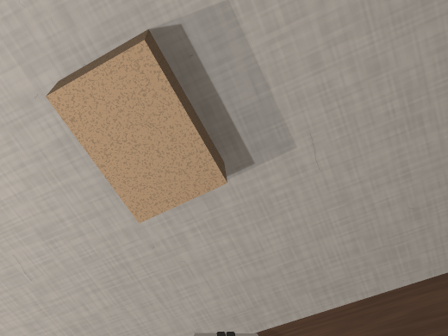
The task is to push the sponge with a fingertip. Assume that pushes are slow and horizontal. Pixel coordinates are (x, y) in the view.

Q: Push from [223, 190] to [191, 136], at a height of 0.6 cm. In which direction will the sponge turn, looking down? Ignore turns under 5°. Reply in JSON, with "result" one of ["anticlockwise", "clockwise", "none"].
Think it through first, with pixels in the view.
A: In the view, it goes mostly up.
The center of mass is at [143, 132]. Projected to the push's height, it's at [144, 127].
The push's line passes right of the center of mass.
Pushing up, right of the center of mass, turns it counterclockwise.
Answer: {"result": "anticlockwise"}
